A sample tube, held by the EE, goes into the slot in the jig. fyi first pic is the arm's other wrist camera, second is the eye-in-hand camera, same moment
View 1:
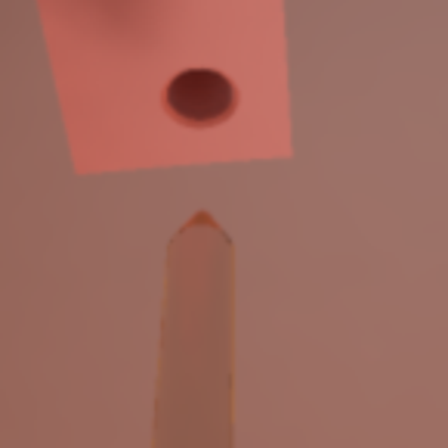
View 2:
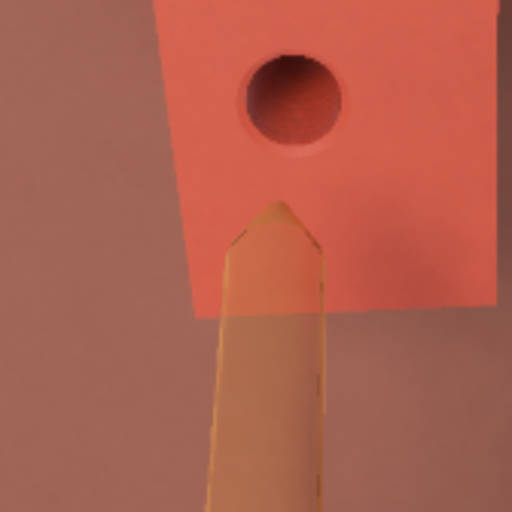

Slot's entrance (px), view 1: (200, 98)
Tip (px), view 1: (202, 216)
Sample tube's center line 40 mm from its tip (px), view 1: (195, 393)
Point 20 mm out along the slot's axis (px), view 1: (202, 171)
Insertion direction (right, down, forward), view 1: [0.00, -0.82, 0.57]
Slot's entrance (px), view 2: (293, 104)
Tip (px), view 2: (277, 210)
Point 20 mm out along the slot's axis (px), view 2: (282, 182)
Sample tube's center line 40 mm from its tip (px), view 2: (266, 468)
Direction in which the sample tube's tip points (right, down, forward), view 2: [0.05, -0.74, 0.67]
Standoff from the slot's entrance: 29 mm
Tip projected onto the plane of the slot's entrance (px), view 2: (294, 93)
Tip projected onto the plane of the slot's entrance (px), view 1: (199, 104)

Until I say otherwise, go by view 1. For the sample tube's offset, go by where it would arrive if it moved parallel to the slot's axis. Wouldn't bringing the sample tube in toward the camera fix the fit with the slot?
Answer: Yes

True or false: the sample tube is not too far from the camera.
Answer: False

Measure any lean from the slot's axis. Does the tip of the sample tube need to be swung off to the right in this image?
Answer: No.

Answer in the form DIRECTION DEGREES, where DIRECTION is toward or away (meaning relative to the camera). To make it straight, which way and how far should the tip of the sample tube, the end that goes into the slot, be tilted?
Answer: toward 7

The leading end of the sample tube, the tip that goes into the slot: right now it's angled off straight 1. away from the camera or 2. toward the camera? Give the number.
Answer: 1
